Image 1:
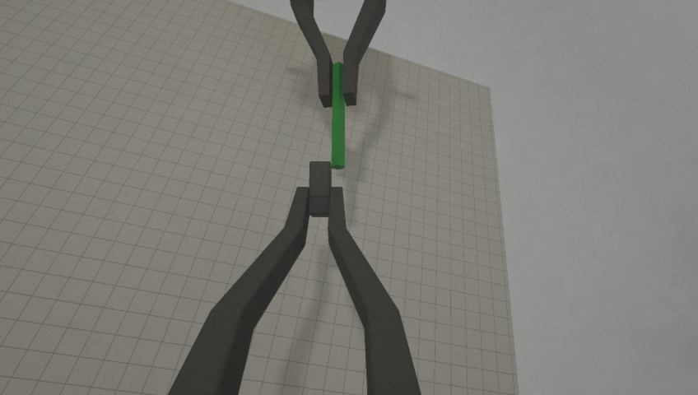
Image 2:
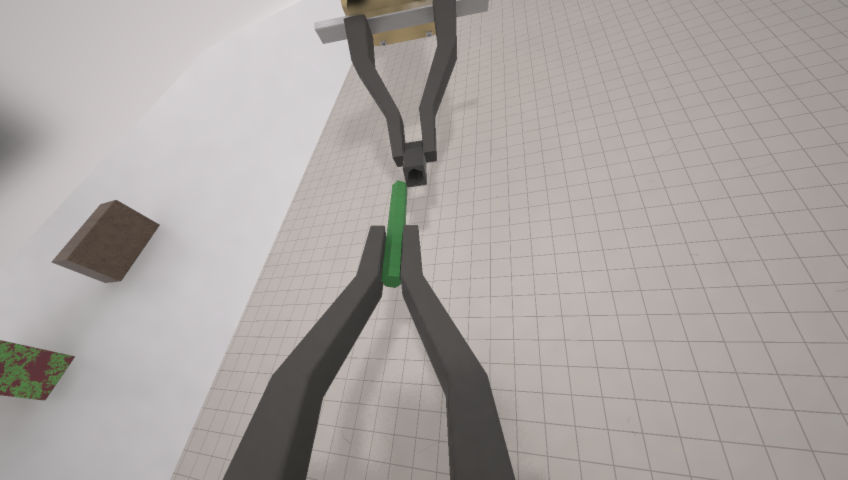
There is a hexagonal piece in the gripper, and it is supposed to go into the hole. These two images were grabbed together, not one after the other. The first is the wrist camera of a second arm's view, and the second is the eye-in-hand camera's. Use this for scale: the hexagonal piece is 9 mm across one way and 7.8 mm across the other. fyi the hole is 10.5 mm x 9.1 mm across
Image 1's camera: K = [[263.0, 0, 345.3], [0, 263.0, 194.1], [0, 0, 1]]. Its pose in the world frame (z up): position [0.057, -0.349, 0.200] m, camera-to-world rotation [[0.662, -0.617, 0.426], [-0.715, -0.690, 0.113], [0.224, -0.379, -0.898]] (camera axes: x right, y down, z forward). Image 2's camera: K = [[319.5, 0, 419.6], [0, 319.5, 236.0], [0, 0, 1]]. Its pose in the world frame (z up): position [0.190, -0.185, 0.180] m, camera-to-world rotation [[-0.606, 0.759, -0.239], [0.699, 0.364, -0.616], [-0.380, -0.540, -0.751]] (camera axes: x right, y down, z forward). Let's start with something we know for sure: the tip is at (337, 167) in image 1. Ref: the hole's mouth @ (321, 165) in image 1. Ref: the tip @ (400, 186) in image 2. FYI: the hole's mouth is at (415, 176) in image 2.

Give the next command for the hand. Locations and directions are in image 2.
Roll the hexagonal piece 5° clockwise, as seen from its tail end. Move the hexagonal piece 8 mm to the right and 7 mm toward the viewer. Then push it straight in.
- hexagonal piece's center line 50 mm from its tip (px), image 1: (338, 93)
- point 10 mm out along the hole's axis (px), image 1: (321, 148)
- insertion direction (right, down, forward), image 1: [0.00, 0.98, -0.21]
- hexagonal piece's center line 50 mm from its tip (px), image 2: (394, 248)
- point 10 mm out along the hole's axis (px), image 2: (414, 186)
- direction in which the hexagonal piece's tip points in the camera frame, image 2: [0.00, -0.68, 0.73]
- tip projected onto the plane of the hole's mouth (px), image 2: (400, 186)
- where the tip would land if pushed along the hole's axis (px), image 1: (337, 167)
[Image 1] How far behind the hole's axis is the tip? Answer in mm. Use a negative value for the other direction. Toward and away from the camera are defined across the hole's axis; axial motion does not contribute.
4
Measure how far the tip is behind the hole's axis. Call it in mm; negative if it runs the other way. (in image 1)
4
